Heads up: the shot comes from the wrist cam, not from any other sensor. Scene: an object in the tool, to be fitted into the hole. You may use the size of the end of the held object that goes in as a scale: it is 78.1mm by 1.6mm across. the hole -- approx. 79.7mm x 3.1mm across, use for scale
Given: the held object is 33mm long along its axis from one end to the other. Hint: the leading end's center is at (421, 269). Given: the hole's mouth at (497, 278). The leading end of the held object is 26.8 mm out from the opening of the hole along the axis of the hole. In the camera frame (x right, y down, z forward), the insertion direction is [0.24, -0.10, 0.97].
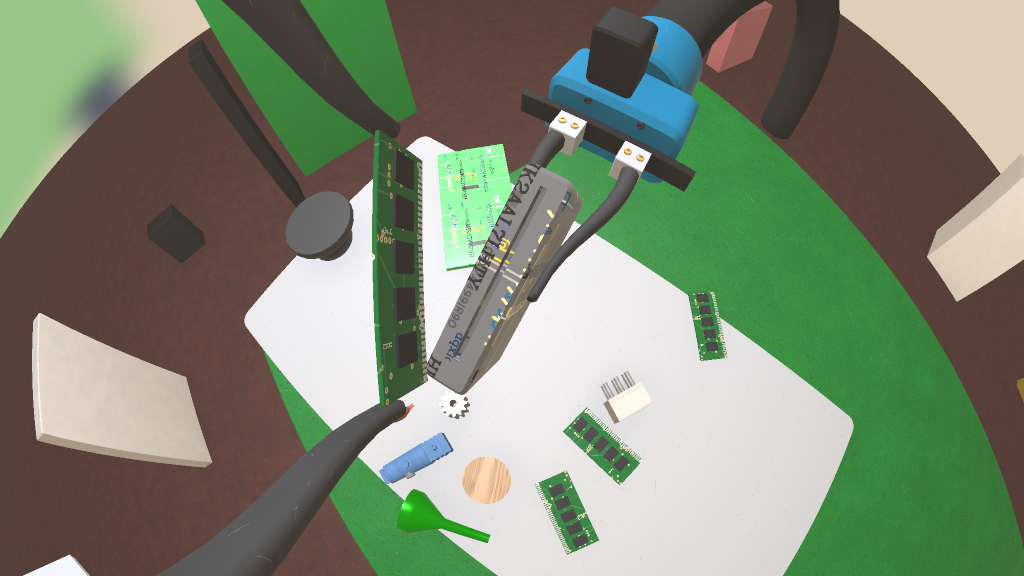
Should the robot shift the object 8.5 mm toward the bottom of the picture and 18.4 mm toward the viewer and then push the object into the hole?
Not yet. Swing the object's rear end 5° toward the bottom of the picture and 5° away from the viewer, pivoting on its leading end. Turn it 31° clockwise, as seen from its rear end. Then make that move, and slide it straight in.
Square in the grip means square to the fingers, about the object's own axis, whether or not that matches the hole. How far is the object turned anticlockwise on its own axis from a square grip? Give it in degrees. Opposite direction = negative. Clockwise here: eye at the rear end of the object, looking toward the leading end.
0
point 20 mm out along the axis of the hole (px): (481, 282)
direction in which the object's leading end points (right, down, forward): [0.17, -0.01, 0.98]
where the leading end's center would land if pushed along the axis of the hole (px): (450, 265)
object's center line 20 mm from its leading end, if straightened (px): (392, 274)
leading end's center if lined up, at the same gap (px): (474, 284)
